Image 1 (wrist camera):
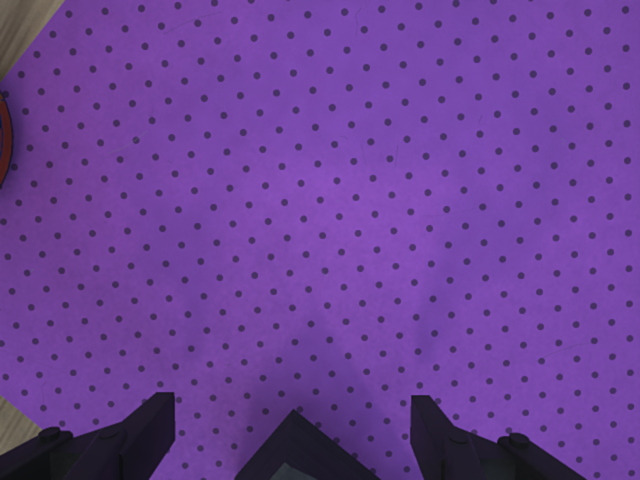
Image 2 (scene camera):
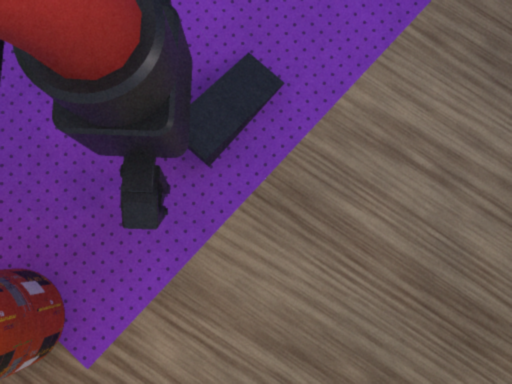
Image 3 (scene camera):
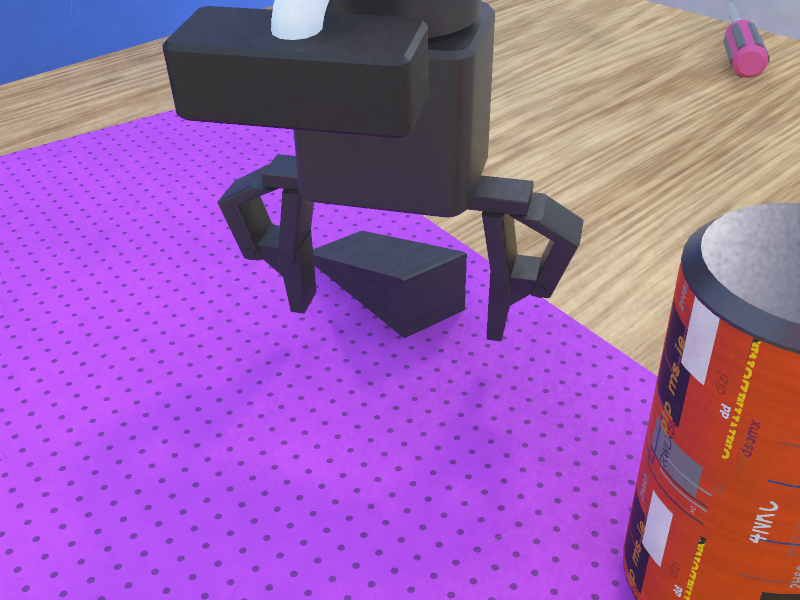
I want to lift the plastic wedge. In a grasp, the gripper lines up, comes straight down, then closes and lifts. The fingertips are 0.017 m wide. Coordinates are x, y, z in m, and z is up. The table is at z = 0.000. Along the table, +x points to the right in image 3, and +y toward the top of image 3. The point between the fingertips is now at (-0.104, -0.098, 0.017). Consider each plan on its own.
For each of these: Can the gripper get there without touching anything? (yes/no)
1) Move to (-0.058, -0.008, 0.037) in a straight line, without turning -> yes
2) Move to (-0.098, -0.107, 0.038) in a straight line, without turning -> yes
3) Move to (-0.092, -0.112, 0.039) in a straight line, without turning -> yes
